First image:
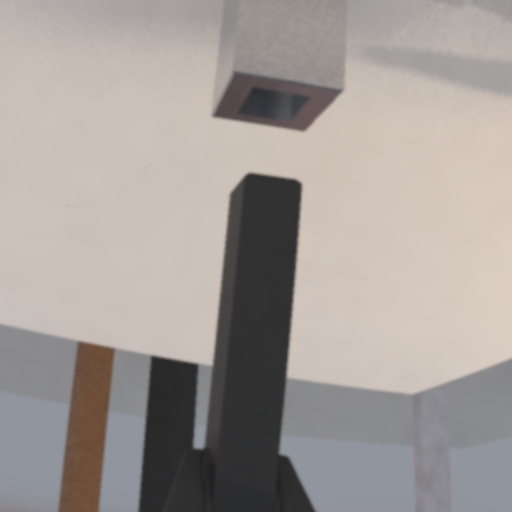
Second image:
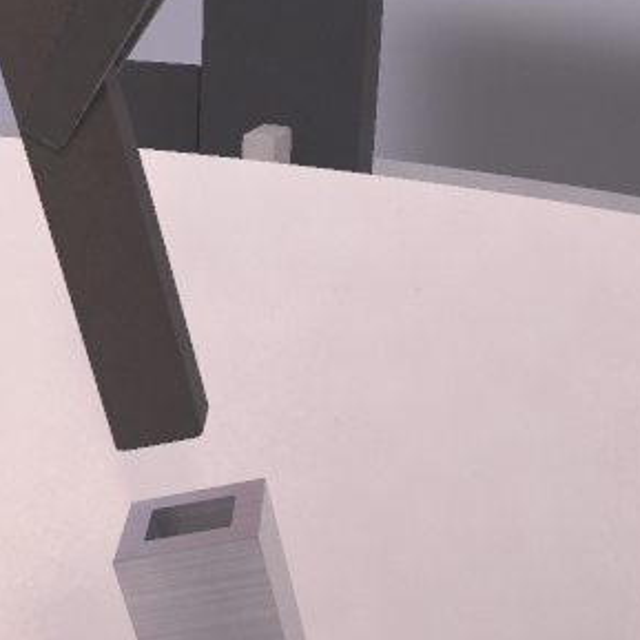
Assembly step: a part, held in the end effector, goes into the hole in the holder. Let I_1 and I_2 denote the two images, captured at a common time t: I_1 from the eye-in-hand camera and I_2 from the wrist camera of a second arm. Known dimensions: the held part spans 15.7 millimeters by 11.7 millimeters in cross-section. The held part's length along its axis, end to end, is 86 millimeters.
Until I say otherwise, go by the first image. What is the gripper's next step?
It's lined up and straight, so push it straight in.
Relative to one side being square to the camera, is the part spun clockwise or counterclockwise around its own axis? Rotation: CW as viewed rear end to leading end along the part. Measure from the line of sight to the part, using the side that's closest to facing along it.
Clockwise
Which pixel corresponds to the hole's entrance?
(272, 105)
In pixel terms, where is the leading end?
(265, 183)
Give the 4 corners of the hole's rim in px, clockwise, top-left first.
(252, 86), (311, 96), (290, 122), (237, 113)
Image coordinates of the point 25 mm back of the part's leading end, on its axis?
(254, 304)
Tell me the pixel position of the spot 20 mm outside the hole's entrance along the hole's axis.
(265, 196)
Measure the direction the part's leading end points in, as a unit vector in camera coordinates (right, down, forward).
[0.10, -0.96, 0.25]
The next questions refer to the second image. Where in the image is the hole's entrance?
(190, 517)
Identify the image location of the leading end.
(164, 433)
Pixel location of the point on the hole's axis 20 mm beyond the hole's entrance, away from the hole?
(162, 419)
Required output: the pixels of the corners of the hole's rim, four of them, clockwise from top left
(152, 509), (236, 494), (231, 526), (143, 541)
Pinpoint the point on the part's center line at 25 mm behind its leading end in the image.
(127, 302)
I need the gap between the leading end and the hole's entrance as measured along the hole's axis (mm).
17.4
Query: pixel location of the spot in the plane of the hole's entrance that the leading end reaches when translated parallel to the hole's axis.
(189, 517)
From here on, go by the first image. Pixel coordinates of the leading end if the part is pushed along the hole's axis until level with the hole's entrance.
(271, 105)
